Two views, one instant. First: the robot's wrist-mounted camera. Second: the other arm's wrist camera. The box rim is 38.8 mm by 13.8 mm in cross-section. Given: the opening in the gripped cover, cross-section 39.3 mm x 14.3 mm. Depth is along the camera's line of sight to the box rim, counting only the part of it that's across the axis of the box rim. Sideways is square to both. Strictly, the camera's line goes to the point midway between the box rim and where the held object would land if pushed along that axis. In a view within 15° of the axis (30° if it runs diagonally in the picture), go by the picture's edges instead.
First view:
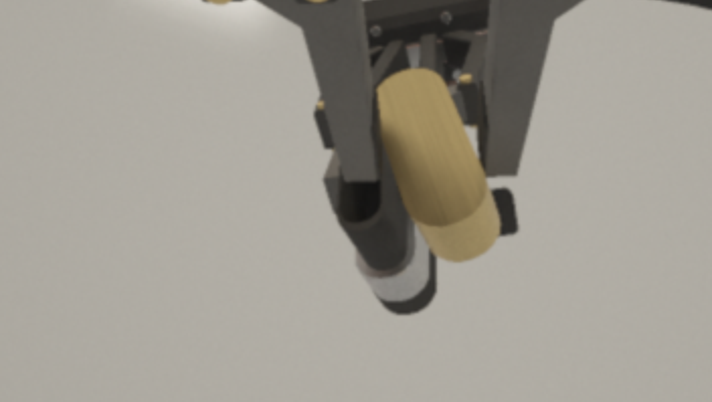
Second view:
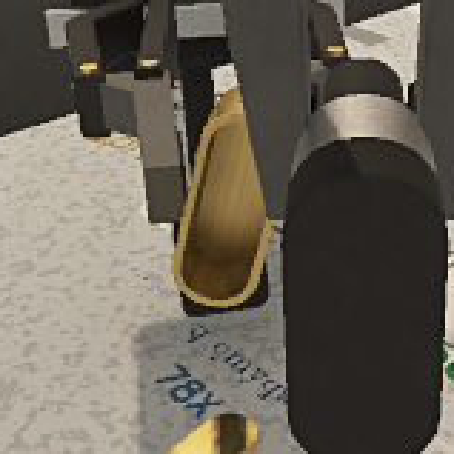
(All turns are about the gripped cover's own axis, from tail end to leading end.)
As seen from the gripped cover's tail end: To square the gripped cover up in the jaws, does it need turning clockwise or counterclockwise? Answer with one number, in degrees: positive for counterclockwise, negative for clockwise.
-16.4
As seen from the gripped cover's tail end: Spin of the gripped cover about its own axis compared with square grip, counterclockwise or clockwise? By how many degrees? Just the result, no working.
Counterclockwise, 16.4°
